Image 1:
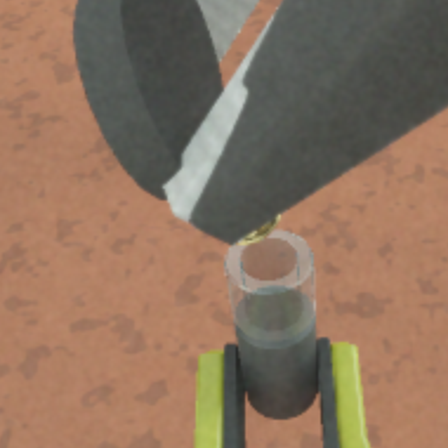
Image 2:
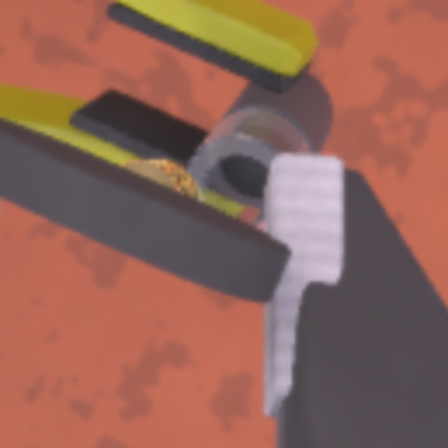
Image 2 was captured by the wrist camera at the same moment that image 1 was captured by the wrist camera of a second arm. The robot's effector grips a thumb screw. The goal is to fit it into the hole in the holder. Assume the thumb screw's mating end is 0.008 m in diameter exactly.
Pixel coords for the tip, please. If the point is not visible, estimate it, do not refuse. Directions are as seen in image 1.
[253, 222]
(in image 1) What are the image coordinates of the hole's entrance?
[268, 258]
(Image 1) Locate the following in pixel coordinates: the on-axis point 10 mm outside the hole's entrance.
[263, 207]
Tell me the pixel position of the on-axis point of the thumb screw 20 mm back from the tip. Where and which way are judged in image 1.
[179, 98]
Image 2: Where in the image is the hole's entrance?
[239, 191]
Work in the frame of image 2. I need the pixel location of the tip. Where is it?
[161, 198]
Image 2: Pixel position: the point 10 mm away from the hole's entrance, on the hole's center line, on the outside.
[222, 221]
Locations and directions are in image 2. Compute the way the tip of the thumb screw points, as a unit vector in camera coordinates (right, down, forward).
[0.13, -0.04, 0.99]
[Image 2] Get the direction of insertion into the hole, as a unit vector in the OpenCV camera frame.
[0.23, -0.33, 0.92]
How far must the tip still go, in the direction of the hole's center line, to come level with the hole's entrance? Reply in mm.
14 mm
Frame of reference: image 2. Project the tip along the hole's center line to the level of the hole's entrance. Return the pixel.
[189, 160]
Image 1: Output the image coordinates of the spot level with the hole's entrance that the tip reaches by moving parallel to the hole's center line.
[261, 293]
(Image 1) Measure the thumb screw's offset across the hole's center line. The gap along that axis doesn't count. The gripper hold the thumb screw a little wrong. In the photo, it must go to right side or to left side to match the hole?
Right side
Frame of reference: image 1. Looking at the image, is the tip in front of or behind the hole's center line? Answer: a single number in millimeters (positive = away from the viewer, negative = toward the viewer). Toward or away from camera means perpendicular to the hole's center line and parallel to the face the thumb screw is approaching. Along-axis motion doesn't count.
-6
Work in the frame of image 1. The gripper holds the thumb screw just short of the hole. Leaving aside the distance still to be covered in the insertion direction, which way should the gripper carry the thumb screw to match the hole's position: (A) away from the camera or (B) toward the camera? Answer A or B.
A
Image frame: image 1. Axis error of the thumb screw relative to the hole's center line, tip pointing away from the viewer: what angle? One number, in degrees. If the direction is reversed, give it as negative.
0.0
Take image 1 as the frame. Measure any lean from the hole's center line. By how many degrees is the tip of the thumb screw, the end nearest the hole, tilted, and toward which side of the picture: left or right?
18.0° to the right
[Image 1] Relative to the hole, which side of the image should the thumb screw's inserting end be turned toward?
Left
